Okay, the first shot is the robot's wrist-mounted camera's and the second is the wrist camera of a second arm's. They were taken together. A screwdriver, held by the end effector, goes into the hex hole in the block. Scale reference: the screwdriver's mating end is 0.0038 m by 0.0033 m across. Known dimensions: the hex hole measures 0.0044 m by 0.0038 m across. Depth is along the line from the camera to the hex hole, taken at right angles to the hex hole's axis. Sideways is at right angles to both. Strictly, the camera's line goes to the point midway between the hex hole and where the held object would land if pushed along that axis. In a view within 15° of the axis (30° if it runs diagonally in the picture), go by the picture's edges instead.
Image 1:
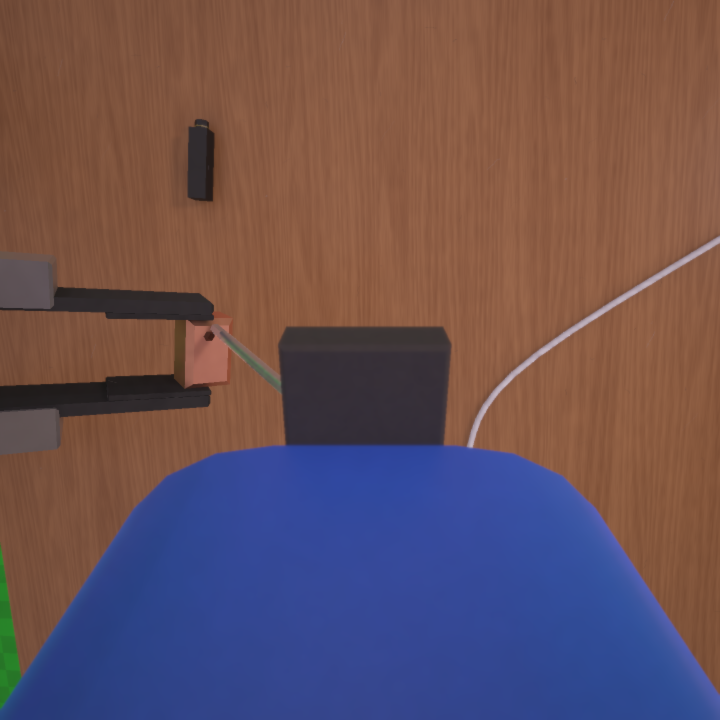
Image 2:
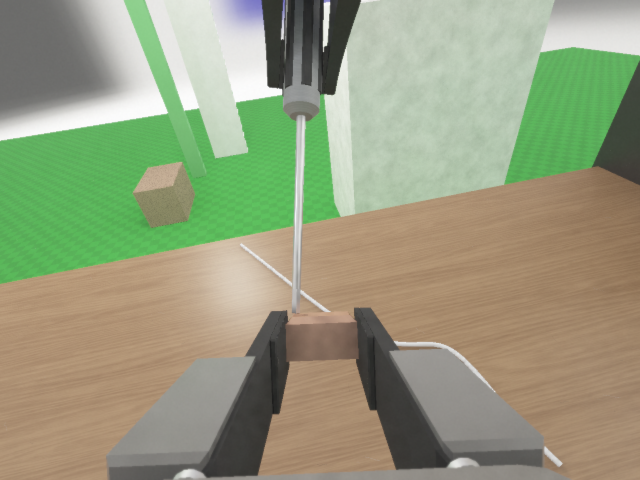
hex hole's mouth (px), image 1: (209, 336)
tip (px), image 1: (214, 328)
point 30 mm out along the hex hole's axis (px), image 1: (241, 356)
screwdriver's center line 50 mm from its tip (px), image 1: (268, 374)
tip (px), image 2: (295, 313)
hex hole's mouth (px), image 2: (303, 315)
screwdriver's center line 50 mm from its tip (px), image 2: (298, 193)
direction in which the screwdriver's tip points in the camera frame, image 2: [-0.02, 1.00, -0.06]
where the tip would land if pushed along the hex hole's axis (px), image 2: (295, 314)
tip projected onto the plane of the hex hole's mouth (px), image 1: (214, 327)

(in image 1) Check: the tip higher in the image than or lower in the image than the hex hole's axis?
higher

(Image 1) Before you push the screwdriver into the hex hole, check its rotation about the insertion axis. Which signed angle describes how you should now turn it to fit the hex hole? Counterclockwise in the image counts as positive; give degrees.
-10°

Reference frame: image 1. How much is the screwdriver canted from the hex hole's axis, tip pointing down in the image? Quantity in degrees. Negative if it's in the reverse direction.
-4

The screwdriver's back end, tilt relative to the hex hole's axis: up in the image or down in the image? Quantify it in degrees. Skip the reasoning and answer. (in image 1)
down, 4°

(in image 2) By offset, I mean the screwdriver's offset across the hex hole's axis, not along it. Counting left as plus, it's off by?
3.1 mm

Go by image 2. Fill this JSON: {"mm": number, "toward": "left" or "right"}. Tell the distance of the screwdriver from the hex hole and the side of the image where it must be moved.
{"mm": 3.1, "toward": "right"}
